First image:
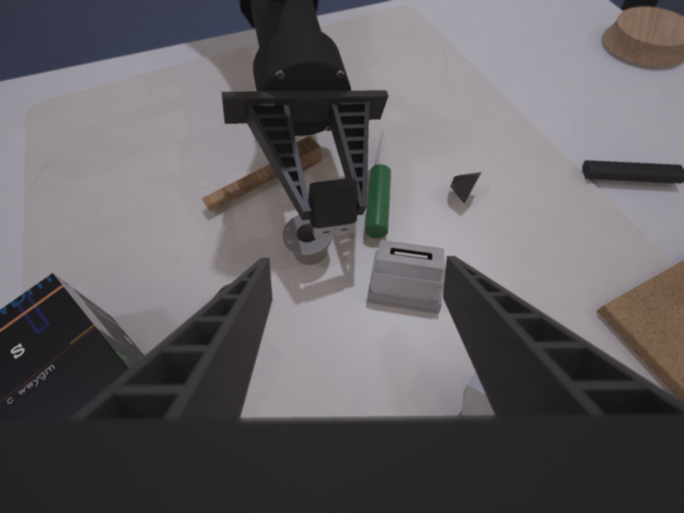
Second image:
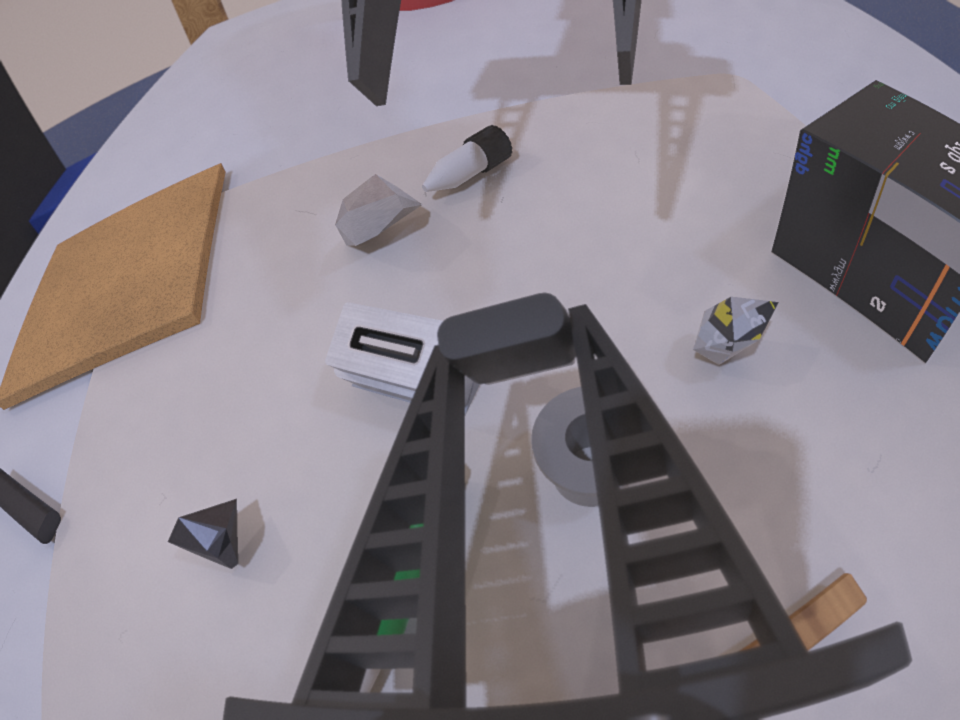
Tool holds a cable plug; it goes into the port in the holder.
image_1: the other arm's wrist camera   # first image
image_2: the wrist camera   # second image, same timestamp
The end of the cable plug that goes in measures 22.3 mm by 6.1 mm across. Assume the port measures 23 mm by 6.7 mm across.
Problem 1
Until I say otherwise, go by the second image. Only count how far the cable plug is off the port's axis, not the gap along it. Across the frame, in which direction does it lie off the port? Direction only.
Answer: right
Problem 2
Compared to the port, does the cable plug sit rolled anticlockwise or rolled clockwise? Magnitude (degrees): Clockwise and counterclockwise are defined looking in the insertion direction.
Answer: Anticlockwise, 26.8°
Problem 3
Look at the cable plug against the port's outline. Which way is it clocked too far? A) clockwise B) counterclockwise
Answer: B
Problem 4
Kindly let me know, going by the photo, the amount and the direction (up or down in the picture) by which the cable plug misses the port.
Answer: Down, 11 mm
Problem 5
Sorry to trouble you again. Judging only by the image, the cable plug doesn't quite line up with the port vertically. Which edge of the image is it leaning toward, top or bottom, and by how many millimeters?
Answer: Bottom, 11 mm
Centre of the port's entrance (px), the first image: (411, 253)
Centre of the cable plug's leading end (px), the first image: (333, 233)
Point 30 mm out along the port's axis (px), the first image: (419, 205)
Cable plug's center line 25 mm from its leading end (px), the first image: (333, 191)
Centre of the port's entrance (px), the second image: (385, 344)
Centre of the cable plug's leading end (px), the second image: (527, 363)
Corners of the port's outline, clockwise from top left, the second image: (355, 325), (424, 340), (417, 364), (348, 347)
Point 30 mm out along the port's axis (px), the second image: (327, 308)
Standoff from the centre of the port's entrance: 8 mm
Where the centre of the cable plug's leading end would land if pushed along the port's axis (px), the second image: (534, 370)
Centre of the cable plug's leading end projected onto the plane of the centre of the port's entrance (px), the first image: (333, 244)
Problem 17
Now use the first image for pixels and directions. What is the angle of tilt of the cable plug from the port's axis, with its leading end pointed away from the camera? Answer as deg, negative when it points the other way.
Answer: -0.2
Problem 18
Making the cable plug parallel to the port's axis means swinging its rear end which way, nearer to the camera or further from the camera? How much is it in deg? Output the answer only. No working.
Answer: Nearer, 0.2°
